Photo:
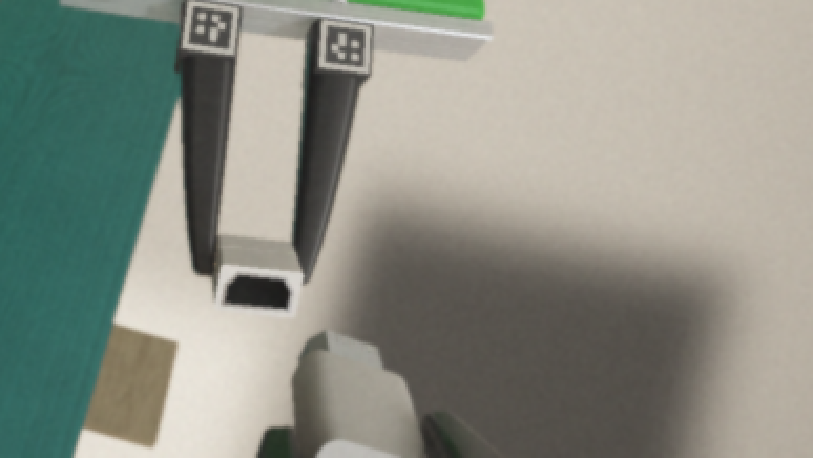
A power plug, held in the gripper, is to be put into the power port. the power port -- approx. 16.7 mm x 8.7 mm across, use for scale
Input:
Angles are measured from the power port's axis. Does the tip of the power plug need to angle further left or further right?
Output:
Further left
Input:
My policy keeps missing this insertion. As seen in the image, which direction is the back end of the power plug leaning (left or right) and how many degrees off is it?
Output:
Left, 5 degrees
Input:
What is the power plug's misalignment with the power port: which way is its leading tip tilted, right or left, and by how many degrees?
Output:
Right, 5 degrees
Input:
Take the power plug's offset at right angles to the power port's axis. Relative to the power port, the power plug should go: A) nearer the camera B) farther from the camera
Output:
B
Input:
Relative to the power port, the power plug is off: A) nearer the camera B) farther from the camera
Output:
A
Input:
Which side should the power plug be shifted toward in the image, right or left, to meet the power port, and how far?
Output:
Left, 14 mm
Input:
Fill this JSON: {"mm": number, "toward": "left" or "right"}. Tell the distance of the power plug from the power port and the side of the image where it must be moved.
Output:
{"mm": 14, "toward": "left"}
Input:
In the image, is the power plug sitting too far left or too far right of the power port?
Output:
Right
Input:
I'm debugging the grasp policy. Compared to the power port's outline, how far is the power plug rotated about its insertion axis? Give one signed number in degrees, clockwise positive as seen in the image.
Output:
15°
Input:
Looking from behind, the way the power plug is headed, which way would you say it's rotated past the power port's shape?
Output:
Clockwise.
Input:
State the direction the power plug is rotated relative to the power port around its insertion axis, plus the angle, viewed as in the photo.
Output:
clockwise, 15°
